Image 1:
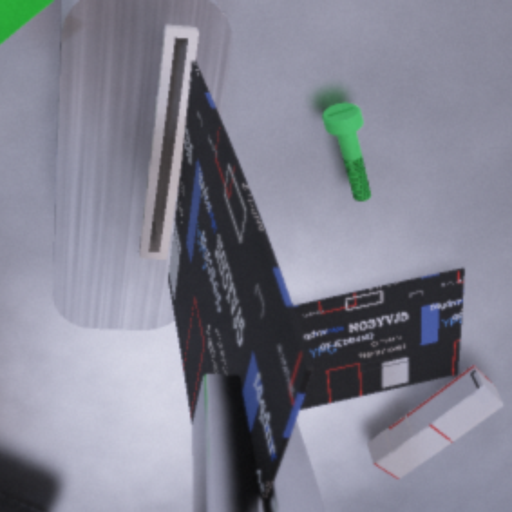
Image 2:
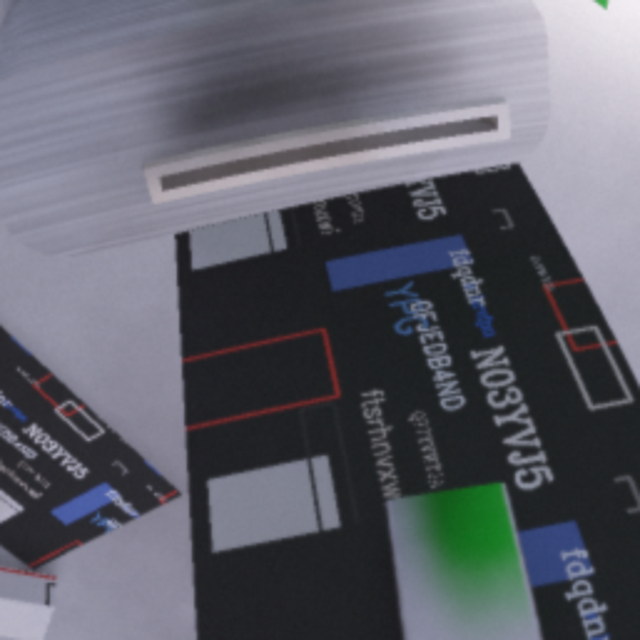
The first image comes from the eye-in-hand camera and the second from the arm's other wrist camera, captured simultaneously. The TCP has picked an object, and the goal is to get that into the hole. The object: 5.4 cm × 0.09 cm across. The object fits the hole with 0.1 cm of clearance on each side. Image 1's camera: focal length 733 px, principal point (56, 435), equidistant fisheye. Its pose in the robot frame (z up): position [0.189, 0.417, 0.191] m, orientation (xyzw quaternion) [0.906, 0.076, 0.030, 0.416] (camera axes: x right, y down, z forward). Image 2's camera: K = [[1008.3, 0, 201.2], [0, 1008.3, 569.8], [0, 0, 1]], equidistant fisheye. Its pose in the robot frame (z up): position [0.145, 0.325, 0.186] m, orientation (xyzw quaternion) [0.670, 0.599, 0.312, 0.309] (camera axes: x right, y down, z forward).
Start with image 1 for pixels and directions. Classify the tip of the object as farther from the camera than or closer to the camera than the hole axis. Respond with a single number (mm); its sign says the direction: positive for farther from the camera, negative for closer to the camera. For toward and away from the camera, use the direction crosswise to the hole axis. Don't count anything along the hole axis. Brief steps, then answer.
Image 1: tip at (181, 178), hole at (167, 153)
Image 2: tip at (347, 196), hole at (330, 149)
Let g be the gap along the axis, d the offset away from image 1's camera, and s the offset to the right in image 1
s ≈ 1.6 mm
In image 1 it looks 6.0 mm out along the axis: 0.47 g + 0.88 d - 0.01 s = 6.0
In image 2 it looks 0.4 mm across the axis (right is positive): -0.98 d + 0.22 s = 0.4
Solving: g = 12.9 mm, d = 0.0 mm
So: 0.0
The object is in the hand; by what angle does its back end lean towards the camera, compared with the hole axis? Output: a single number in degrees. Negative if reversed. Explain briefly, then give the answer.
If it were straight, the object would be seen about 30° from end-on
It's seen about 30° from end-on
Its back end leans 30 - 30 = 0°
So: 0
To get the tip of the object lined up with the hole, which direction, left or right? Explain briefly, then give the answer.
Tip at (181, 178), hole at (167, 153)
Gap along the axis ≈ 12.8 mm
Pushed straight in, it lands at (174, 151)
Its miss has a component of 6.9 px right
Scale that way ≈ 4.39 px/mm
Offset = 6.9 / 4.39 = 1.6 mm
So: left
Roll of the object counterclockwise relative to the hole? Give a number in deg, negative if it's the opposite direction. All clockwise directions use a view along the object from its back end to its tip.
2
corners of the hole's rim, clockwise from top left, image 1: (174, 37), (188, 38), (159, 252), (148, 252)
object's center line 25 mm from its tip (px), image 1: (198, 244)
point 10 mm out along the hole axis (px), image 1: (172, 174)
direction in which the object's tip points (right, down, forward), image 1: [0.01, -0.76, 0.65]
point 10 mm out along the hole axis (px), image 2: (339, 179)
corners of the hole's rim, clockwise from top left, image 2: (158, 177), (497, 115), (498, 130), (162, 191)
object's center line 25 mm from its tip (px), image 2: (377, 292)
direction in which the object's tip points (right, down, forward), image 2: [-0.05, -0.79, 0.61]
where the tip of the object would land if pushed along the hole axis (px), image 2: (334, 156)
